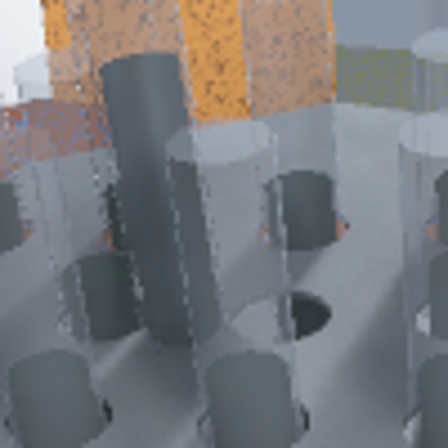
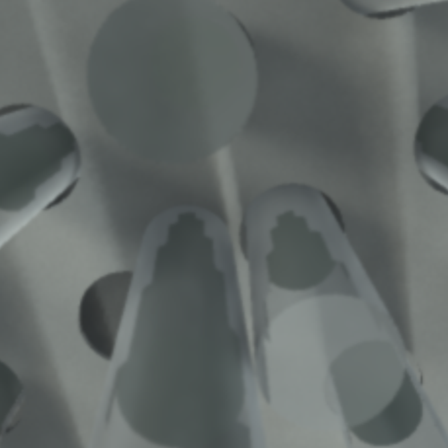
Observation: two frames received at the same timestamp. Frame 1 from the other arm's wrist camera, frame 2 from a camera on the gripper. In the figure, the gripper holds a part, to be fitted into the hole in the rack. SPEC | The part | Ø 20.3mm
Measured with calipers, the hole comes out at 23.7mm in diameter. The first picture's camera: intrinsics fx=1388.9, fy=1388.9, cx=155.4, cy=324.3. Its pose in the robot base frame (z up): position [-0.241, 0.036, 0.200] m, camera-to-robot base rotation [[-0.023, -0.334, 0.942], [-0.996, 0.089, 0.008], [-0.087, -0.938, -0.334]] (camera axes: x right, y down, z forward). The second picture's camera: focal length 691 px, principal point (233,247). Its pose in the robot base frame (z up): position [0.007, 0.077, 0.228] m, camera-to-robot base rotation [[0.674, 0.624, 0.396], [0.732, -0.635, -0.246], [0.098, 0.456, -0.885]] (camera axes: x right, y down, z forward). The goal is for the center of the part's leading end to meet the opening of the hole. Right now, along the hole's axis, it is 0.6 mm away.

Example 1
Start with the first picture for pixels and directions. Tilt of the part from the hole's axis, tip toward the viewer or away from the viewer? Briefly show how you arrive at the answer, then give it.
If it were straight, the part would be seen about 59° from end-on
It's seen about 61° from end-on
Its rear end leans 61 - 59 = 2° away from the viewer, so its tip points toward the viewer
So: Toward
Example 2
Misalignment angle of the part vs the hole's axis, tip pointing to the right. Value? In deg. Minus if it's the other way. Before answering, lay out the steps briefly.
Tip at (186,333)
50 mm back along its center line: (150,133)
If it were straight, that would be at (158,135)
The difference has a component of 7.3 px to the left
At about 4.66 px/mm, that's 7.3 / 4.66 = 1.6 mm
Its rear end leans asin(1.6 / 50) = 2° that way, so its tip points to the right
So: +2
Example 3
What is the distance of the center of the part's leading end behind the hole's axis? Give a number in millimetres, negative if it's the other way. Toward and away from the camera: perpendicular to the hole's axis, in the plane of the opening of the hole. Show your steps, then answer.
The first picture: tip at (186,333), hole at (280,315)
The second picture: tip at (187,247), hole at (128,319)
Let g be the gap along the axis, d the offset away from the first picture's camera, and s the offset to the right in the first picture
s ≈ -22.2 mm
In the first picture it looks -1.9 mm out along the axis: 0.86 g + 0.52 d + 0.02 s = -1.9
In the second picture it looks 6.7 mm across the axis (right is positive): 0.89 d - 0.46 s = 6.7
Solving: g = 0.7 mm, d = -3.9 mm
So: -3.9
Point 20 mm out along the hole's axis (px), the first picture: (272,240)
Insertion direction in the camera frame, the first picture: [0.13, 0.85, 0.51]
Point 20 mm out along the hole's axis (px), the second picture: (113,356)
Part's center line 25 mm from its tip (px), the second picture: (185,287)
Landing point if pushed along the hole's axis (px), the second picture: (187,247)
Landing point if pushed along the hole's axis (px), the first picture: (186,335)
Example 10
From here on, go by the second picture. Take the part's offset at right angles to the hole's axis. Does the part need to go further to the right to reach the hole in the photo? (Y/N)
N
